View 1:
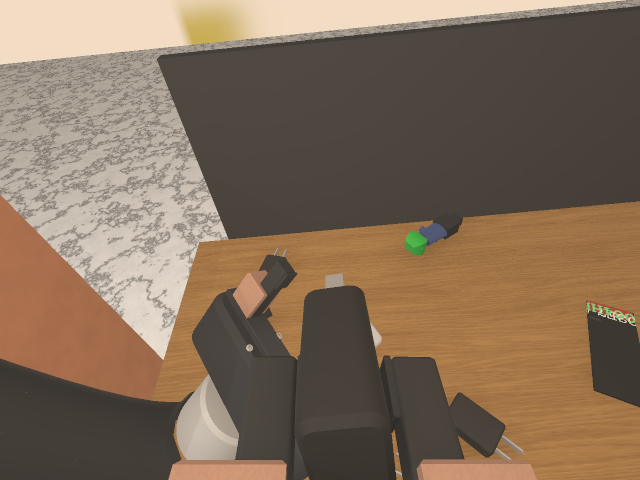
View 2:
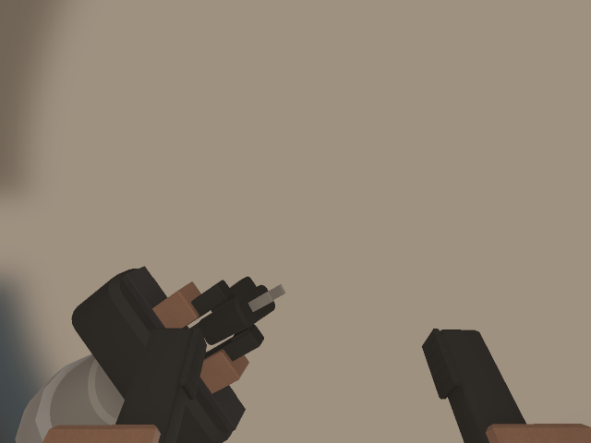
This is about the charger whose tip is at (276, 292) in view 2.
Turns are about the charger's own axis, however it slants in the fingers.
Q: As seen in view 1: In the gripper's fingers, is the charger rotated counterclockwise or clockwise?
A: Counterclockwise

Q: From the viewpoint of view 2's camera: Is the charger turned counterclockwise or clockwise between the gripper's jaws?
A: Clockwise

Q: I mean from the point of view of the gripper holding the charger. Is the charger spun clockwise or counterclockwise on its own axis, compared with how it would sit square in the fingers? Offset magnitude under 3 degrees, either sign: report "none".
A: Counterclockwise

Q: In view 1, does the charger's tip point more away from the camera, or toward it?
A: Away

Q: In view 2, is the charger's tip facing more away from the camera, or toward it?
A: Toward
